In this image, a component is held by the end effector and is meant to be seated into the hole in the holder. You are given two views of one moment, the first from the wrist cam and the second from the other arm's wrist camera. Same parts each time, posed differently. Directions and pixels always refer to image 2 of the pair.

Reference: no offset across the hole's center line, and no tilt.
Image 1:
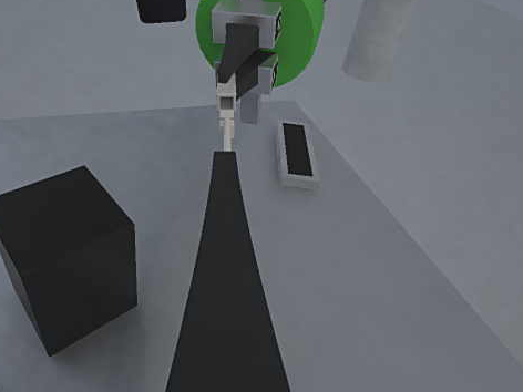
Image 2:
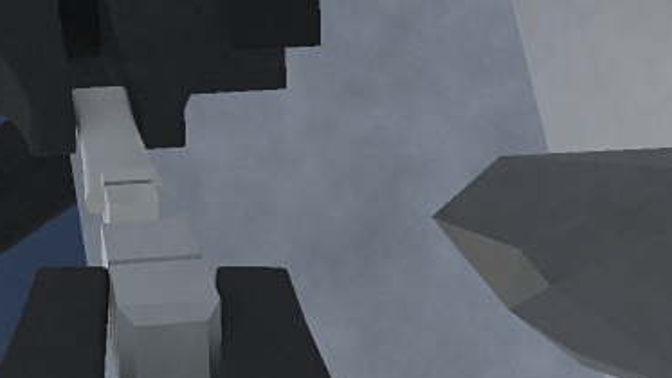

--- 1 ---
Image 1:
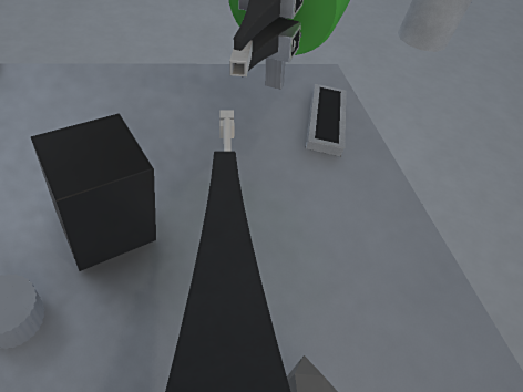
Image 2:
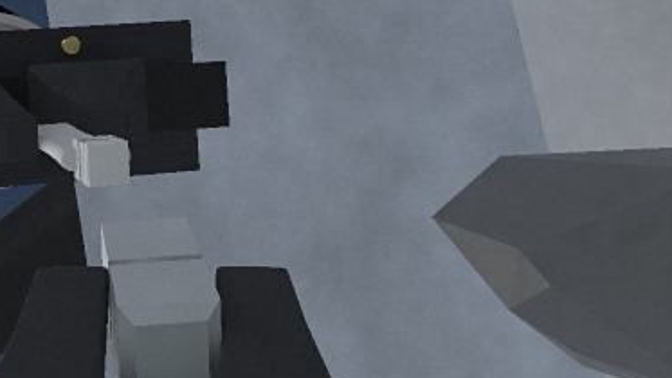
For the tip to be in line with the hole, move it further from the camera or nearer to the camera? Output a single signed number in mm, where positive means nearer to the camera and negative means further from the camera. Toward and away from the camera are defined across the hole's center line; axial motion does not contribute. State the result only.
0

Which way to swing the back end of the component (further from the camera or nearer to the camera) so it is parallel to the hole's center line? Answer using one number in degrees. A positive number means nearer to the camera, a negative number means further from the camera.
8

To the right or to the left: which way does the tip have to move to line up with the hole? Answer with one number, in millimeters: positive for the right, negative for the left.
1

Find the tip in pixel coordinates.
(108, 164)

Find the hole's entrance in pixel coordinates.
(144, 261)
